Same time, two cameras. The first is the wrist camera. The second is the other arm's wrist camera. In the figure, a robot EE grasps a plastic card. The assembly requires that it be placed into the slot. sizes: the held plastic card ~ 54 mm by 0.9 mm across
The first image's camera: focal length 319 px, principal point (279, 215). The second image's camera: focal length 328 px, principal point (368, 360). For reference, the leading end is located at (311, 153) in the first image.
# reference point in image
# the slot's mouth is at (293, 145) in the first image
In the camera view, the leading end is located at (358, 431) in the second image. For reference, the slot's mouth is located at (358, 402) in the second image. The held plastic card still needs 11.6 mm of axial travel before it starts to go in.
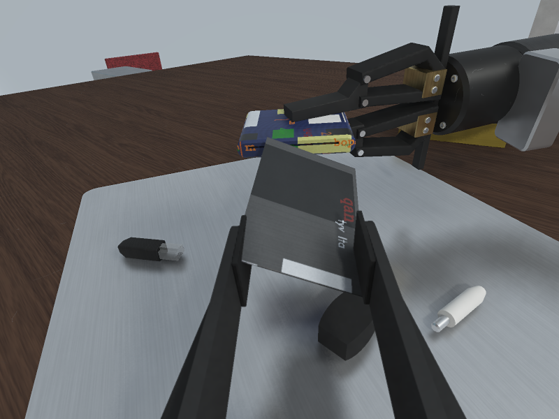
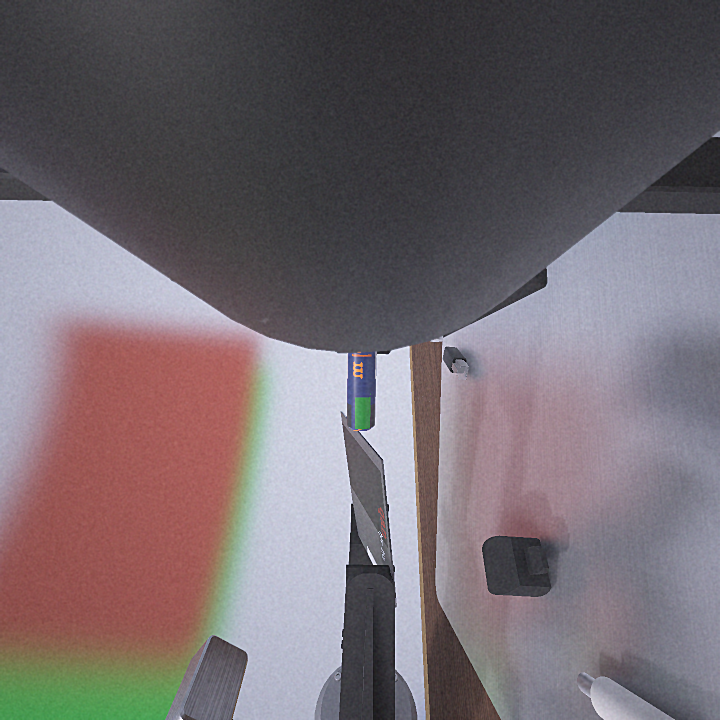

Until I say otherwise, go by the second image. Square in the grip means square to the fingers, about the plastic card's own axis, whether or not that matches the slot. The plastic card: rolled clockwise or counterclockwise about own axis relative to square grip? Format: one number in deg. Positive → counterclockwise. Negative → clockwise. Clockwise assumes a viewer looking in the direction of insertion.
-23

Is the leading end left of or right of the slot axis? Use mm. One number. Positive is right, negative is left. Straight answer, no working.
0.1

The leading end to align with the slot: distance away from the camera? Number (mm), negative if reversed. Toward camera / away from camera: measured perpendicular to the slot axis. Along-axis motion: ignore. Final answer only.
10.6

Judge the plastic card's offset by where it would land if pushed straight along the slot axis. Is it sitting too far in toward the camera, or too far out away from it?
Too far in toward the camera

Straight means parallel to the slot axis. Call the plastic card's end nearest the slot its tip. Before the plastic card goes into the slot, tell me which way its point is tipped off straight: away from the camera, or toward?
Toward

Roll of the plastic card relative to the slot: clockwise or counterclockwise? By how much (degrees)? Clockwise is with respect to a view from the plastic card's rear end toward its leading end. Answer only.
clockwise, 23 deg

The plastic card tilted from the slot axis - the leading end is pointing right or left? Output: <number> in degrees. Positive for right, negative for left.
-7

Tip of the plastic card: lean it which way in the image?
Right
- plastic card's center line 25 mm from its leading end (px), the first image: (309, 180)
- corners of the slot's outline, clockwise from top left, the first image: (250, 146), (336, 141), (336, 143), (250, 148)
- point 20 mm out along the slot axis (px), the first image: (293, 160)
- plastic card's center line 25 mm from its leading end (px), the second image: (363, 474)
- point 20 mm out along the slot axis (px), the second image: (358, 438)
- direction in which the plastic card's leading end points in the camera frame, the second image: [-0.09, -0.95, -0.30]
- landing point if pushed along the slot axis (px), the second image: (359, 409)
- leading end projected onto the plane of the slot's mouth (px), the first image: (310, 144)

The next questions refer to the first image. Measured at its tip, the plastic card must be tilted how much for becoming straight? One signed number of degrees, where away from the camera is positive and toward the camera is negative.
+6°

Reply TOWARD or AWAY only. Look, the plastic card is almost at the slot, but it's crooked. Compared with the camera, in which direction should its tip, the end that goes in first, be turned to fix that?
AWAY
